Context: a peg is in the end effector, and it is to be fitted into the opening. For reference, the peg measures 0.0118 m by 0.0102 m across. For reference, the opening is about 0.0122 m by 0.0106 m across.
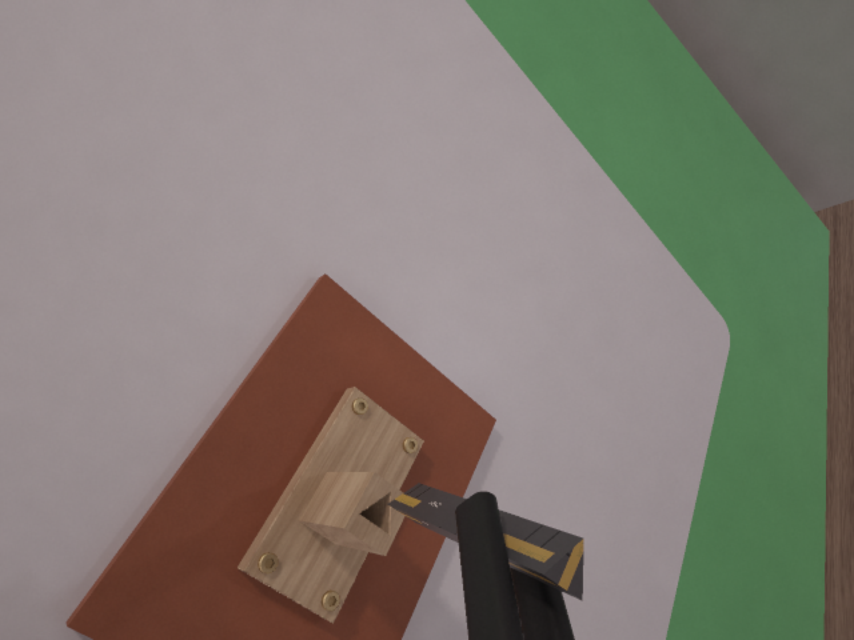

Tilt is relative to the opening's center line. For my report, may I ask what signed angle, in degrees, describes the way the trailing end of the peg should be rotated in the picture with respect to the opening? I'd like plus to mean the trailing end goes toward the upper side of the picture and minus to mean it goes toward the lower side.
+8°

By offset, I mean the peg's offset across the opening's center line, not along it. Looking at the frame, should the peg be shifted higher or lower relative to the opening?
Lower

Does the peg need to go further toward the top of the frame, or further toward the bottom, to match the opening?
Further toward the bottom

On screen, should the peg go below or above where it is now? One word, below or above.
below

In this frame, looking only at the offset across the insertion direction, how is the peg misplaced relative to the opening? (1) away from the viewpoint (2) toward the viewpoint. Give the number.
1

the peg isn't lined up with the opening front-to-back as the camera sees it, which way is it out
back, away from the camera

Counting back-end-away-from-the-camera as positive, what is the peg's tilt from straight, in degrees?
-4 degrees

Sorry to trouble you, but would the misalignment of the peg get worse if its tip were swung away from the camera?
Yes
